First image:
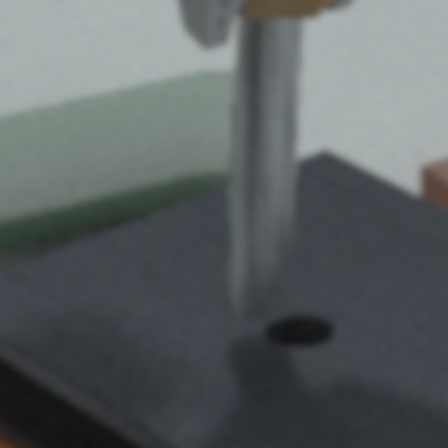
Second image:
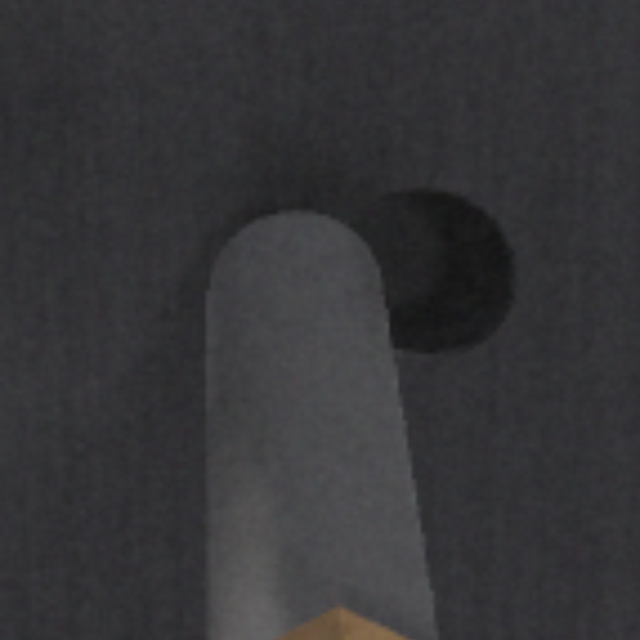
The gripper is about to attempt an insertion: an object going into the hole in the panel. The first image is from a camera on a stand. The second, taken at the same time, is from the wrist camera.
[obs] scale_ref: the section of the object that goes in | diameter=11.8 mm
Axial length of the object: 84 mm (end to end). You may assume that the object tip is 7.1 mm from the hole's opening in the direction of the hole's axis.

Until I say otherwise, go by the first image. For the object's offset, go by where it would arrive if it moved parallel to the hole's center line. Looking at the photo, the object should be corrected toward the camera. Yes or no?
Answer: No

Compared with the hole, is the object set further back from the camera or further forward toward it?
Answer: Further forward

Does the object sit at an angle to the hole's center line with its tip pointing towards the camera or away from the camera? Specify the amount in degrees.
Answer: Towards, 3 deg

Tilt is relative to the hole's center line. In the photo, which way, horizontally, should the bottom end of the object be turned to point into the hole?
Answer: Right

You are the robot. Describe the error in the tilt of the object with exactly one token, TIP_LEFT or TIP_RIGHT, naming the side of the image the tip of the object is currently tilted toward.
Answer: TIP_LEFT
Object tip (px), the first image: [255, 307]
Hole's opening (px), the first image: [300, 330]
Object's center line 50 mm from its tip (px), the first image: [268, 46]
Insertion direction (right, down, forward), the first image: [0.03, 0.87, 0.50]
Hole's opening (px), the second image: [423, 275]
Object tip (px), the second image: [295, 291]
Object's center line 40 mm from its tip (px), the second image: [320, 618]
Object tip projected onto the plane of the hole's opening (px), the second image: [301, 249]
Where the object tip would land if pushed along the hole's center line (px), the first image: [256, 342]

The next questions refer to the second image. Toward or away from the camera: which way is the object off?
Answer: Toward the camera
